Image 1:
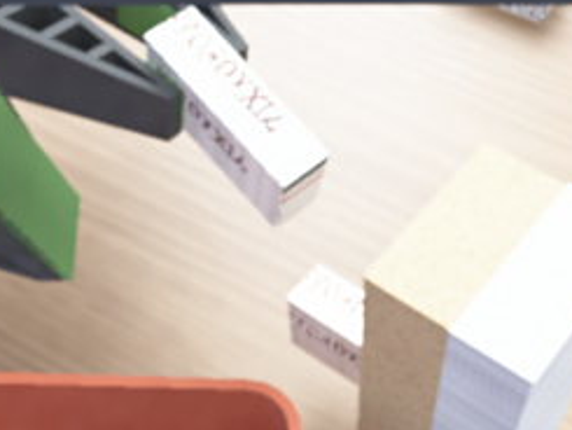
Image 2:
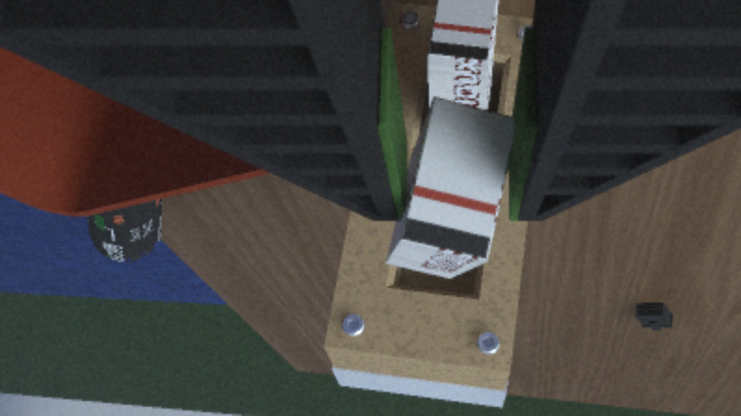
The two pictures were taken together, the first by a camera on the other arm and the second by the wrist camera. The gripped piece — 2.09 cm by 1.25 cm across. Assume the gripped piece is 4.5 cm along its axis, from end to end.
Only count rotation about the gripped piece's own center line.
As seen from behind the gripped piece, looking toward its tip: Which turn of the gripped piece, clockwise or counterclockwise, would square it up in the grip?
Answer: Counterclockwise
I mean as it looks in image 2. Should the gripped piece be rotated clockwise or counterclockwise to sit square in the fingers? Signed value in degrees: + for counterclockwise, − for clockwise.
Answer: 12.8
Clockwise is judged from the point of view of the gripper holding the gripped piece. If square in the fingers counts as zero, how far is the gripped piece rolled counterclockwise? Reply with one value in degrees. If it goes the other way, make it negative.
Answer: -12.8
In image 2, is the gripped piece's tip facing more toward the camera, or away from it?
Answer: Away
